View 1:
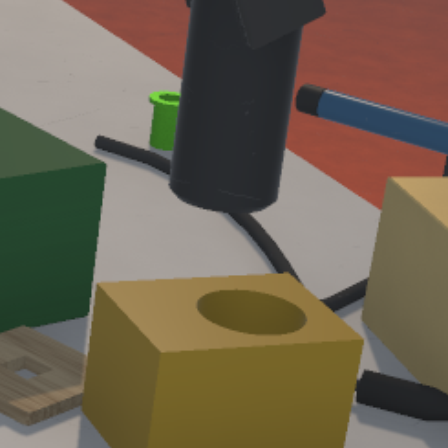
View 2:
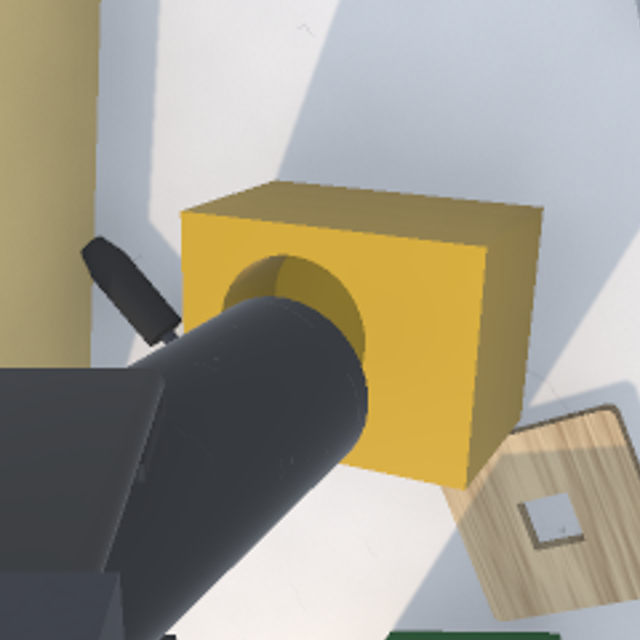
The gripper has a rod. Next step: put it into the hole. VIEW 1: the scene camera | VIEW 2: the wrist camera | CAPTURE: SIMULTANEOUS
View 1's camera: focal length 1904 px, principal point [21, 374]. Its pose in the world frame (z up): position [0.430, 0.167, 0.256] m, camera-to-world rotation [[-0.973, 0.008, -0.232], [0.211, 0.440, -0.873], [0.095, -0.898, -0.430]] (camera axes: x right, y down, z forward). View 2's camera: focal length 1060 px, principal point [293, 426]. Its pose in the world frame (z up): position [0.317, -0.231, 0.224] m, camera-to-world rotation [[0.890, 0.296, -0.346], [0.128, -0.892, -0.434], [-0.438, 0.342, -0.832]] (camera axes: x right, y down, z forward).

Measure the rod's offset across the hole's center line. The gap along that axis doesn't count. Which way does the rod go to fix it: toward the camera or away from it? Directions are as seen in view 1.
Away from the camera, 12.9 mm.
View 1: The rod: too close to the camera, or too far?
Too close
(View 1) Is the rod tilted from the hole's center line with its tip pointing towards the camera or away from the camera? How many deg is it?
2 degrees towards
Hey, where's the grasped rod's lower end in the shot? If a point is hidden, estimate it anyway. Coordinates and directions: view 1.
[222, 197]
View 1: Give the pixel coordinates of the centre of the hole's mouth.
[251, 311]
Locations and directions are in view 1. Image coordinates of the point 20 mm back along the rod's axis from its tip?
[231, 127]
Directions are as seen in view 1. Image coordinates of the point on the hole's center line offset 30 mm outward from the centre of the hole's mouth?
[267, 214]
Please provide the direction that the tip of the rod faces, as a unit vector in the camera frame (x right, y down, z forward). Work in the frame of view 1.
[-0.09, 0.91, 0.40]
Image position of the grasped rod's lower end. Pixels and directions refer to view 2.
[287, 383]
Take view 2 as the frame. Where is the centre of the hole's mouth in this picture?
[290, 334]
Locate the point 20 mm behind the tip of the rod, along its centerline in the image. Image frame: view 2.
[225, 429]
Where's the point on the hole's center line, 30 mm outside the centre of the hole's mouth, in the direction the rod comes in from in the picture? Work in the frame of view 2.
[215, 380]
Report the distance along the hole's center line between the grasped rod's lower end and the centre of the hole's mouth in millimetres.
37.6 mm
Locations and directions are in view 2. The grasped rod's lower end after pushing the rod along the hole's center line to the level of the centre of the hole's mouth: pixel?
[374, 322]
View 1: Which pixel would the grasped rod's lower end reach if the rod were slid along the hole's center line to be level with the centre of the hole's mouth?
[203, 322]
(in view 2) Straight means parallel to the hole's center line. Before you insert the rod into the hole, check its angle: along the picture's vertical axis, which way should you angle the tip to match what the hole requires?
Down
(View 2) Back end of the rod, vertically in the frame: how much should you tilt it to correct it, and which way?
2°, up
